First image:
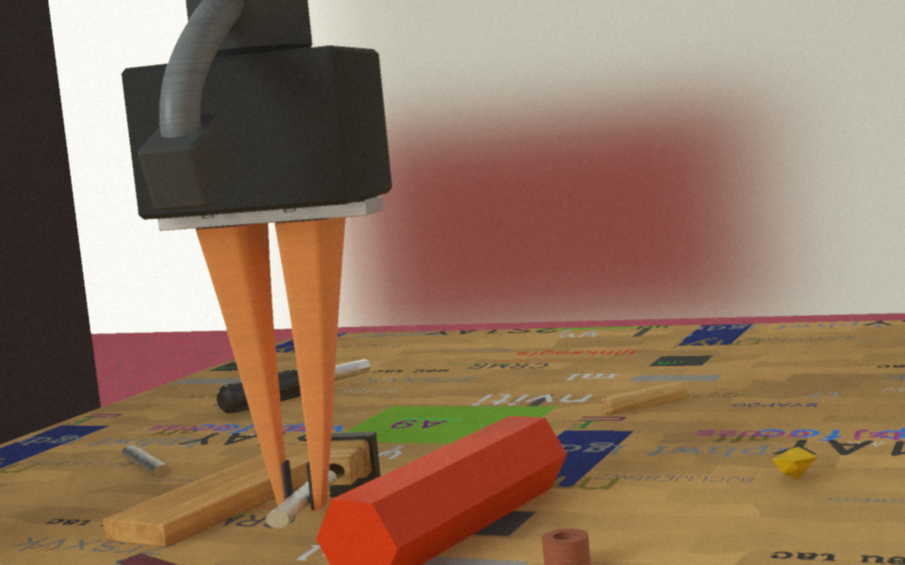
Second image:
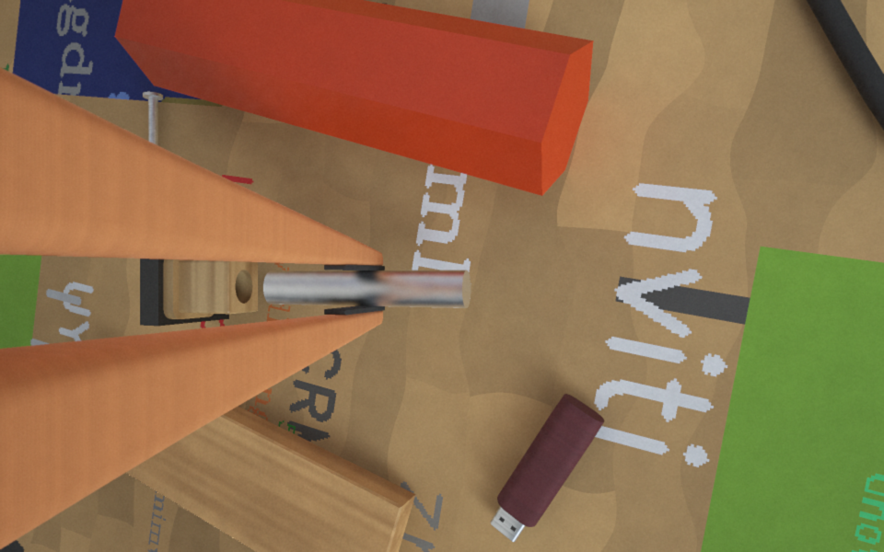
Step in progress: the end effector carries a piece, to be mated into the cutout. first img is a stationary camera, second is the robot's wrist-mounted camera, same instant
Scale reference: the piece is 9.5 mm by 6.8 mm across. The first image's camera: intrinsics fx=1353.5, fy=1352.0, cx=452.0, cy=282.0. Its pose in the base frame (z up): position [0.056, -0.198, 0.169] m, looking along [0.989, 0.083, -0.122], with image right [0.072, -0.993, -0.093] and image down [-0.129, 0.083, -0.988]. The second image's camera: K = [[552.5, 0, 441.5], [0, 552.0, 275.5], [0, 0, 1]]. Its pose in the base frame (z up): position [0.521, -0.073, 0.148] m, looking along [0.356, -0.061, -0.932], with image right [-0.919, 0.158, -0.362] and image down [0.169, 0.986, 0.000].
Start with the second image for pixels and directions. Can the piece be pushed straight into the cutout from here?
Yes. It's lined up and straight, so push it straight in.
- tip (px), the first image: (326, 477)
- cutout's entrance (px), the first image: (334, 471)
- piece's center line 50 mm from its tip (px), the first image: (285, 512)
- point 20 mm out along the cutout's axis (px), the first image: (319, 484)
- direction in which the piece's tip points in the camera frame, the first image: [0.24, -0.14, 0.96]
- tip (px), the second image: (271, 287)
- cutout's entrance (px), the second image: (244, 286)
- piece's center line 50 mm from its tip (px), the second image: (432, 288)
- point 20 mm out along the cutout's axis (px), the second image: (301, 287)
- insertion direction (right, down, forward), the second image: [-0.93, 0.00, 0.36]
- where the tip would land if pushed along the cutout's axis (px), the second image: (244, 287)
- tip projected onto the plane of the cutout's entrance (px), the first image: (333, 471)
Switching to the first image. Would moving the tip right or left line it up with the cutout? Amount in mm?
right, 0.2 mm
